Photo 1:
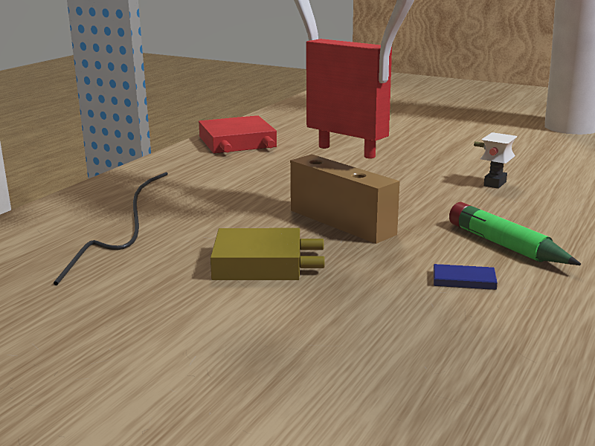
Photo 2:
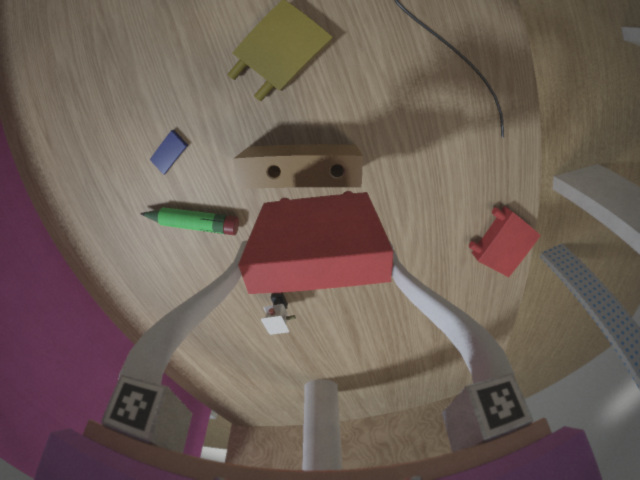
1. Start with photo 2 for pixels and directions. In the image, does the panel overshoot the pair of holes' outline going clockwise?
No.
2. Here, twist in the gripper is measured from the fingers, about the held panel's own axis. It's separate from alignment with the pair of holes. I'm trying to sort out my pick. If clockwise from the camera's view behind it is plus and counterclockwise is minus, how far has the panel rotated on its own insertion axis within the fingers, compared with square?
-6°
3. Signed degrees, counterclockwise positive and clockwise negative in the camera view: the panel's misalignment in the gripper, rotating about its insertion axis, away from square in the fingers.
6°
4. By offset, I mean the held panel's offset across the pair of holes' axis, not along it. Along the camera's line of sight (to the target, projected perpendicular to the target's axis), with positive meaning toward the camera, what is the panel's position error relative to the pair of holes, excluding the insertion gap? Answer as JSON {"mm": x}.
{"mm": -17}
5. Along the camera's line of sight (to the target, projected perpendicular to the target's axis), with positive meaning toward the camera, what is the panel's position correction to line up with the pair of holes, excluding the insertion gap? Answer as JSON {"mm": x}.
{"mm": 17}
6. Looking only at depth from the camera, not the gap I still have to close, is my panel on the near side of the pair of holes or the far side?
It's on the far side.
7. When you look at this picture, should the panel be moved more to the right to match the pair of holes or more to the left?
left
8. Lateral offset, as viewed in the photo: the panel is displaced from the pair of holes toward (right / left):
Right
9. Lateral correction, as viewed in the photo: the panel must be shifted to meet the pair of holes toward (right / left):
Left
